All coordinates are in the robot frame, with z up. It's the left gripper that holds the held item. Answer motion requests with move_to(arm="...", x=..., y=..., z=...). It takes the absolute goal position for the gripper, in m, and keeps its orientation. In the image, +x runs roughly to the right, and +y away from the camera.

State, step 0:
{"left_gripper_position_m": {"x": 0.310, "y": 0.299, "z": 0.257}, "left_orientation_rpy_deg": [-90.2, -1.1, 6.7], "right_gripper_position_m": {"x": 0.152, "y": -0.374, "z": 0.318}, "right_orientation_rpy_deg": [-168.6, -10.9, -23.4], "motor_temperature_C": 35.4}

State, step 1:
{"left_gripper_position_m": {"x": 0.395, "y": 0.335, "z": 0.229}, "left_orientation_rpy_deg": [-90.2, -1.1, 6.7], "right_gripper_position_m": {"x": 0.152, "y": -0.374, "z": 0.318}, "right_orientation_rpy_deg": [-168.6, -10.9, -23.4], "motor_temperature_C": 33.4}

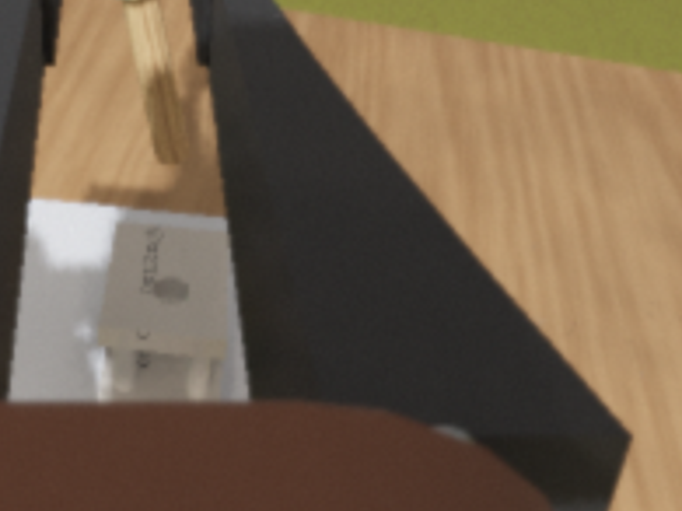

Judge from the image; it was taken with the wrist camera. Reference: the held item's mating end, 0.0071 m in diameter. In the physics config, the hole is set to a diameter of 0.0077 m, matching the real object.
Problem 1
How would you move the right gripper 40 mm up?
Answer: move_to(arm="right", x=0.152, y=-0.374, z=0.358)
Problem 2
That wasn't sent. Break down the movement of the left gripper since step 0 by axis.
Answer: {"x": 0.085, "y": 0.036, "z": -0.028}
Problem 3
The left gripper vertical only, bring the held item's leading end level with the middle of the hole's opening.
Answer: move_to(arm="left", x=0.395, y=0.335, z=0.188)
